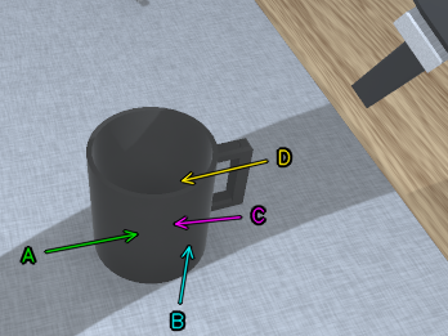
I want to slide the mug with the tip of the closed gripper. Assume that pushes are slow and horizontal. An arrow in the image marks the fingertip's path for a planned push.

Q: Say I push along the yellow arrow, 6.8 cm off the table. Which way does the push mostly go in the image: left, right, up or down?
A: left

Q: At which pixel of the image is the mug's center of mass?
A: [159, 201]

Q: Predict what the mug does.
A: It slides, and turns clockwise by about 15° (seen from above).
